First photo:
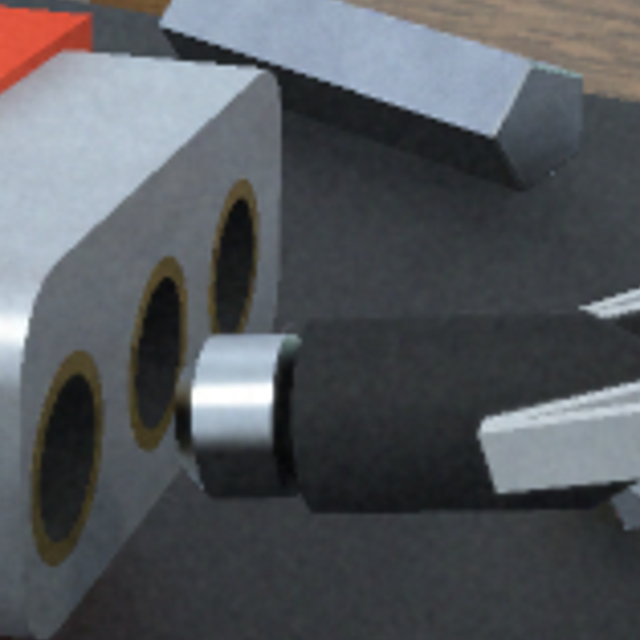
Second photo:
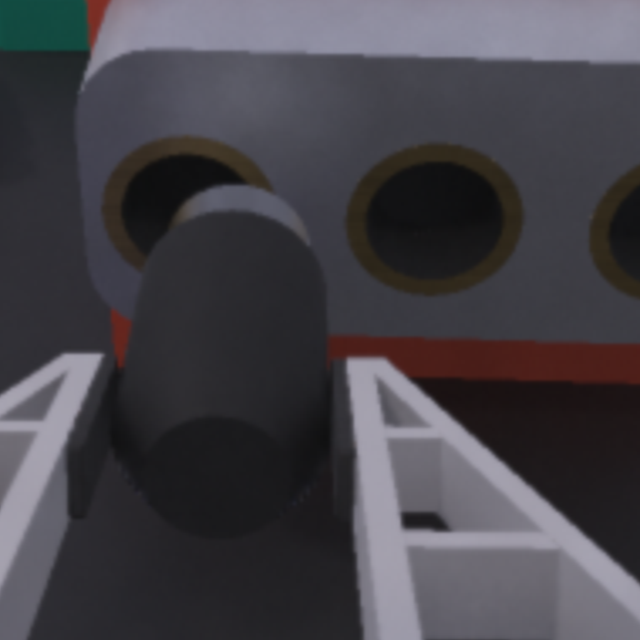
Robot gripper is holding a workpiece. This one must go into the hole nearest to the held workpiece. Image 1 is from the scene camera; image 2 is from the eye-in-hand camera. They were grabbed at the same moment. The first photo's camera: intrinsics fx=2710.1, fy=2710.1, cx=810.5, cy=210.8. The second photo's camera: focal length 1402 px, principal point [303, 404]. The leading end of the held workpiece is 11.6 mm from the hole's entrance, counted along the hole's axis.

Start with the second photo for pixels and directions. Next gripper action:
Swing the workpiece's rear end 7 deg away from the camera, pivoting on its tip. Shift the workpiece 7 mm left and 4 mm away from the camera. Then guide it straight in.
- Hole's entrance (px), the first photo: [67, 457]
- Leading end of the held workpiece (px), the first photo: [192, 417]
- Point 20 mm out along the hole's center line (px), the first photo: [249, 476]
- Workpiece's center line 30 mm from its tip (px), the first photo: [461, 412]
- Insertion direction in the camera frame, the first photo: [-0.99, -0.10, 0.05]
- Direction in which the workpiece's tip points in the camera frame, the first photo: [-1.00, 0.02, 0.07]
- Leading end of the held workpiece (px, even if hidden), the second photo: [237, 243]
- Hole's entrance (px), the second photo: [190, 215]
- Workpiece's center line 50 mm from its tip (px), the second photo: [217, 472]
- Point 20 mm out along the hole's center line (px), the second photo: [176, 301]
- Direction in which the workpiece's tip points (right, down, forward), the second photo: [0.00, -0.53, 0.85]
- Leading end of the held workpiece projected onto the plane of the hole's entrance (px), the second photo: [243, 195]
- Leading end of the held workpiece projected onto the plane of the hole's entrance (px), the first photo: [89, 406]
